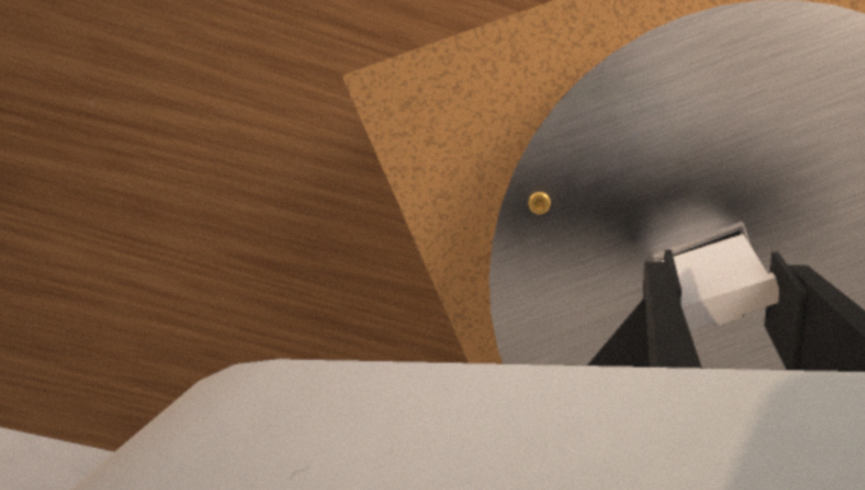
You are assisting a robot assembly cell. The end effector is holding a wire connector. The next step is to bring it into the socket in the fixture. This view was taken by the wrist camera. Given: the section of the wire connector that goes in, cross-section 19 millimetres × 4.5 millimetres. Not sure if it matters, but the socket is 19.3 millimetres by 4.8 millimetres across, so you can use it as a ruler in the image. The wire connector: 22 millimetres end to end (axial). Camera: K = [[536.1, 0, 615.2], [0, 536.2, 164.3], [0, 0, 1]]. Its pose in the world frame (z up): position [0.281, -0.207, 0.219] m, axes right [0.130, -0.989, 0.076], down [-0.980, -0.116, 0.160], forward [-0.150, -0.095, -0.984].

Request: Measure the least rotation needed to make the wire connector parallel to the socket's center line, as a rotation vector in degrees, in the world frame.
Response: [4, 5, 0]
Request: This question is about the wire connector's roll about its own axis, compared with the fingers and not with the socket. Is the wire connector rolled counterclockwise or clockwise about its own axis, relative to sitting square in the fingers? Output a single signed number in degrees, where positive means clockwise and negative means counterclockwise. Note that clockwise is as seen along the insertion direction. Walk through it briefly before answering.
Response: Across its leading end, its midline runs from (664, 268) to (745, 242)
Square in the fingers, that would run from (662, 254) to (747, 256)
So it's rolled about 21° counterclockwise
=> -21
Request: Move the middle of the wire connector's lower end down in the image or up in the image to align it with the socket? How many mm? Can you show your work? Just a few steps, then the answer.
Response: Leading end at (704, 255), socket at (703, 254)
Gap along the axis ≈ 1.1 mm
Pushed straight in, it lands at (703, 254)
Its miss has a component of 0.1 px up in the image
Scale that way ≈ 4.26 px/mm
Offset = 0.1 / 4.26 = 0.0 mm
=> 0.0 mm
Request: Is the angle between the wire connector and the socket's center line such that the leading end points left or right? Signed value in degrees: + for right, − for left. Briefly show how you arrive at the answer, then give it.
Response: Leading end at (704, 255)
20 mm back along its center line: (721, 299)
If it were straight, that would be at (730, 291)
The difference has a component of 7.9 px left
At about 5.26 px/mm, that's 7.9 / 5.26 = 1.5 mm
Its back end leans asin(1.5 / 20) = 4° that way, so its leading end points right
=> 4
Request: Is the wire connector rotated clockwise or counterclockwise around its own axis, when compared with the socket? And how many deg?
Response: 0°
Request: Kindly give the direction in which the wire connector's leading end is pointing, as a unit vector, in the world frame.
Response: [0.09, -0.06, -0.99]
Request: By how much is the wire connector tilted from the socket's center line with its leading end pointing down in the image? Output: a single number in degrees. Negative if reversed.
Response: -5
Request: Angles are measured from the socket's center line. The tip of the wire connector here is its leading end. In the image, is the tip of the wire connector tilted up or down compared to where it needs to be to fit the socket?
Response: up
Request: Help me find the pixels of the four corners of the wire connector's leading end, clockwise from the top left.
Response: (661, 260), (742, 233), (748, 251), (667, 277)
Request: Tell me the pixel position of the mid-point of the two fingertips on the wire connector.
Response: (718, 287)
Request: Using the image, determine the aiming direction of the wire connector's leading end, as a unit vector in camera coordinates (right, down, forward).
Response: [0.00, -0.24, 0.97]
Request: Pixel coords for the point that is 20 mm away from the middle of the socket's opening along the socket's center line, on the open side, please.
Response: (728, 288)
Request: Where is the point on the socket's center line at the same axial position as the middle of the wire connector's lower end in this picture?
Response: (704, 256)
